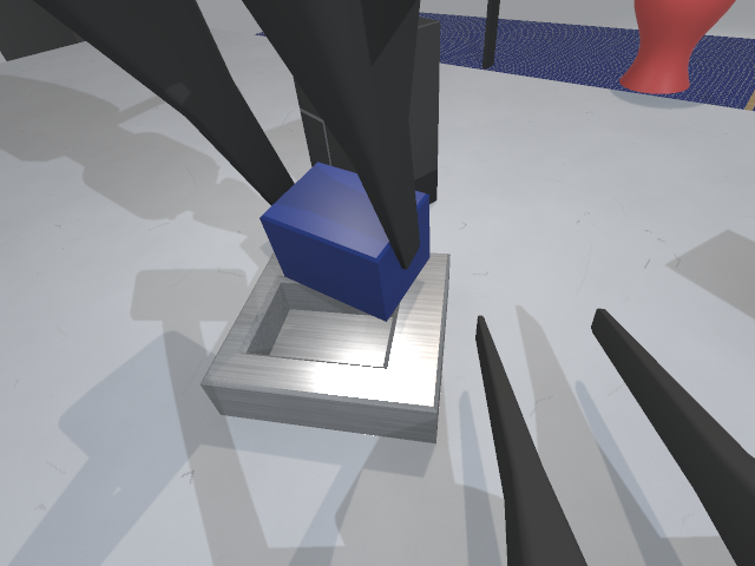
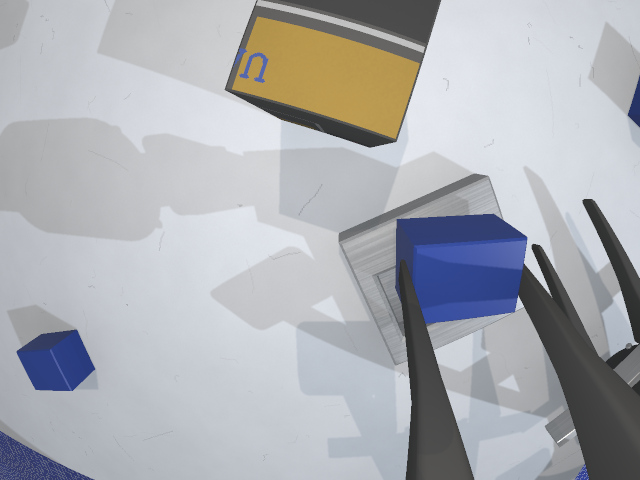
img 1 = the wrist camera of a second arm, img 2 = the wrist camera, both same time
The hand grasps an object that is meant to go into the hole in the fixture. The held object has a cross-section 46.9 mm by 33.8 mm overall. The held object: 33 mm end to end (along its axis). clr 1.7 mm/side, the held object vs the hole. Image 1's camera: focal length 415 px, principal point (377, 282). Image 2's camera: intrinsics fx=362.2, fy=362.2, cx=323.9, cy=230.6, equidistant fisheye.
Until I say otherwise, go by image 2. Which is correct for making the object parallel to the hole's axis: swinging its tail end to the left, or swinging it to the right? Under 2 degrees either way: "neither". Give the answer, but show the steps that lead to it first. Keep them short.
Leading end at (444, 250)
30 mm back along its center line: (468, 279)
If it were straight, that would be at (465, 271)
The difference has a component of 4.3 px to the right
At about 2.38 px/mm, that's 4.3 / 2.38 = 1.8 mm
Its tail end leans asin(1.8 / 30) = 3° that way, so its leading end points to the left
Answer: Left
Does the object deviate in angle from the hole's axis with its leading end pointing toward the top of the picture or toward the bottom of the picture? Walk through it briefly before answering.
Leading end at (444, 250)
30 mm back along its center line: (468, 279)
If it were straight, that would be at (465, 271)
The difference has a component of 9.1 px toward the bottom of the picture
At about 2.46 px/mm, that's 9.1 / 2.46 = 3.7 mm
Its tail end leans asin(3.7 / 30) = 7° that way, so its leading end points toward the top of the picture
Answer: Up
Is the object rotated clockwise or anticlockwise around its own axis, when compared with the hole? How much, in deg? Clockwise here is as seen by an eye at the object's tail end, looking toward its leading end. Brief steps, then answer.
Across its leading end, its midline runs from (397, 254) to (487, 247)
Matched to the hole, that would run from (400, 270) to (486, 231)
So it's rolled about 22° clockwise
Answer: 22 degrees clockwise
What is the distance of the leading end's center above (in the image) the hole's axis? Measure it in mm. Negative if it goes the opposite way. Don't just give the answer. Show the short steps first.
Leading end at (444, 250), hole at (437, 289)
Gap along the axis ≈ 7.1 mm
Pushed straight in, it lands at (440, 246)
Its miss has a component of 42.8 px toward the top of the picture
Scale that way ≈ 1.96 px/mm
Offset = 42.8 / 1.96 = 21.8 mm
Answer: 21.8
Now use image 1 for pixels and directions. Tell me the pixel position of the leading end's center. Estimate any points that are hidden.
(357, 268)
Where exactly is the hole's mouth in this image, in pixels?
(325, 316)
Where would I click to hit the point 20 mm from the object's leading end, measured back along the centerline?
(349, 232)
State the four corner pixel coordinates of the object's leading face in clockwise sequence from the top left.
(333, 226), (426, 260), (385, 320), (288, 277)
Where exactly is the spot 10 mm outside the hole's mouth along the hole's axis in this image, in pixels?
(320, 297)
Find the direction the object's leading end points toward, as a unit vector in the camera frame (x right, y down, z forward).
[0.10, 0.62, 0.78]
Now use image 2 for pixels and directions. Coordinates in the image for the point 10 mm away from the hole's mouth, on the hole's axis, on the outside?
(442, 297)
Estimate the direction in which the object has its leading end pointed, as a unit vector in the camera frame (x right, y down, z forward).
[-0.01, -0.33, 0.94]
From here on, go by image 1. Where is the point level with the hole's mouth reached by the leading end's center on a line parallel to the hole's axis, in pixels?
(359, 281)
